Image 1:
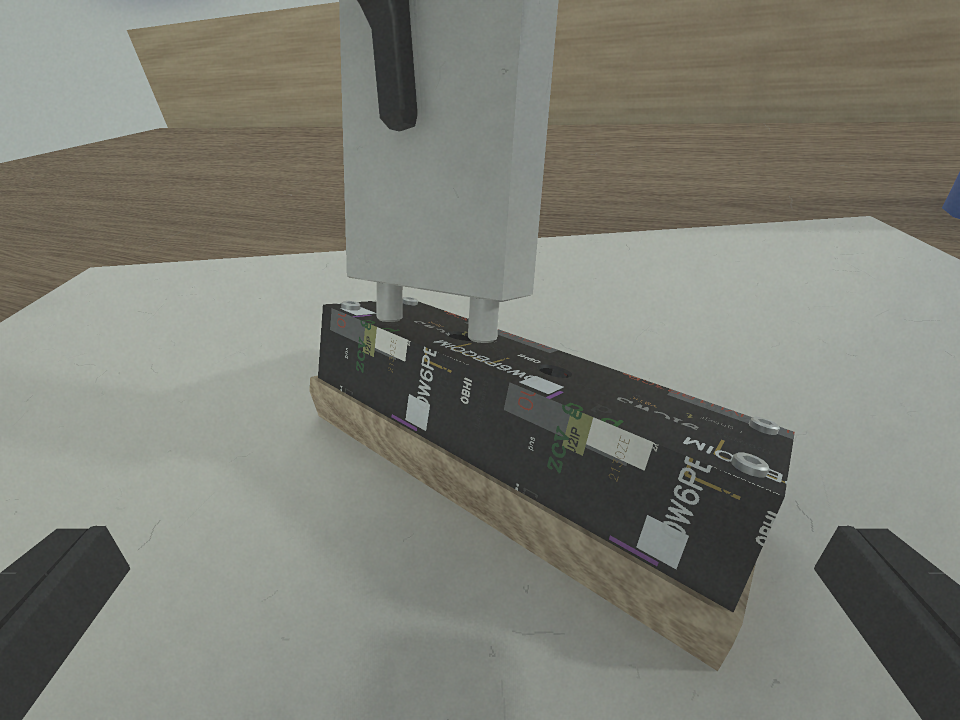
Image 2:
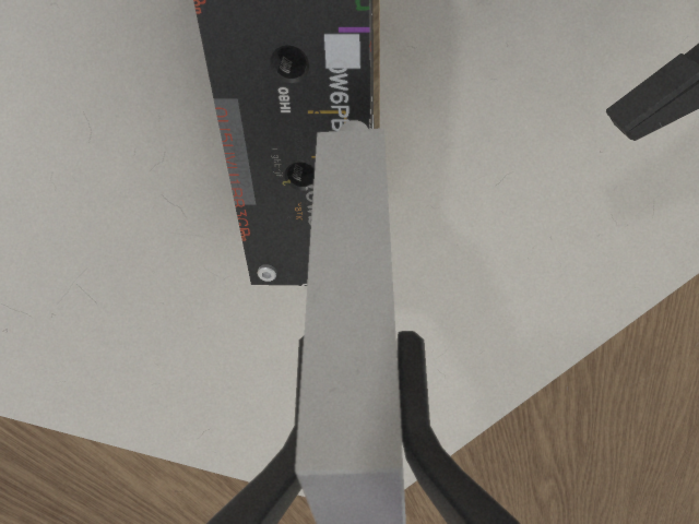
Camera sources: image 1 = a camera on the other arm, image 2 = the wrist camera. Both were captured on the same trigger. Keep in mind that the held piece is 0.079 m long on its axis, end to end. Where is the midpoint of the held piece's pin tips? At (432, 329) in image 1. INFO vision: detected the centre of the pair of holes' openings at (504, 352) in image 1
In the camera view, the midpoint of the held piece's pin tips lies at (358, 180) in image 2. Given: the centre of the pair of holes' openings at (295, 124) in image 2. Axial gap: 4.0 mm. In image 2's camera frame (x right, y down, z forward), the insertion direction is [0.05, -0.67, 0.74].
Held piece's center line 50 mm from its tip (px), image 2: (360, 364)
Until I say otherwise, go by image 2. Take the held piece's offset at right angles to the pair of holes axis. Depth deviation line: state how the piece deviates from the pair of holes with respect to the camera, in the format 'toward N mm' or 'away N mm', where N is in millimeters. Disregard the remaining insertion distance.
away 9.7 mm
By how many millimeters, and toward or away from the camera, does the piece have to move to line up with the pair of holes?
9.7 mm toward the camera.
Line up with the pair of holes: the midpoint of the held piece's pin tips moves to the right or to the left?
Left
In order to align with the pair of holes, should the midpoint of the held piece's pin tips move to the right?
No
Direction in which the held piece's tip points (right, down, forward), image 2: [0.00, -0.75, 0.66]
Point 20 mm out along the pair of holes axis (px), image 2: (283, 174)
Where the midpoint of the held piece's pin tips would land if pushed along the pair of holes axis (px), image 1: (430, 344)
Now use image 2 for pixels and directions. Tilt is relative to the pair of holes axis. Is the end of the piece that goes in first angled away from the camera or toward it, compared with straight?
toward
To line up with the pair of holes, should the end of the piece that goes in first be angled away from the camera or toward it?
away
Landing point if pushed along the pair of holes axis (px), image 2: (359, 171)
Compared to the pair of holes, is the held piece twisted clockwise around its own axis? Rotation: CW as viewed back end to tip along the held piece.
No
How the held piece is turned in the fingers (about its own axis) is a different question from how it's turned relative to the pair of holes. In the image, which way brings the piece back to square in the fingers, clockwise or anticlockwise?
clockwise
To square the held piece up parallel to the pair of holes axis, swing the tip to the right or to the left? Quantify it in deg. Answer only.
Right, 4.0 degrees
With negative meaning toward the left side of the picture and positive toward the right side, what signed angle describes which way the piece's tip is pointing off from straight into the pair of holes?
-4.0°
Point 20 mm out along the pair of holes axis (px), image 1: (520, 273)
